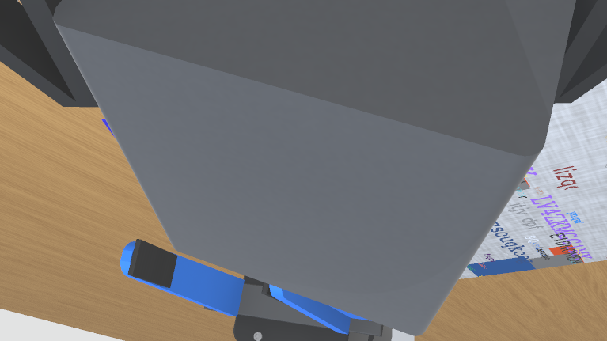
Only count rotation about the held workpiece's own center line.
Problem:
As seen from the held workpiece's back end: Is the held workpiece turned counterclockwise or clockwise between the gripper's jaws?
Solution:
Clockwise
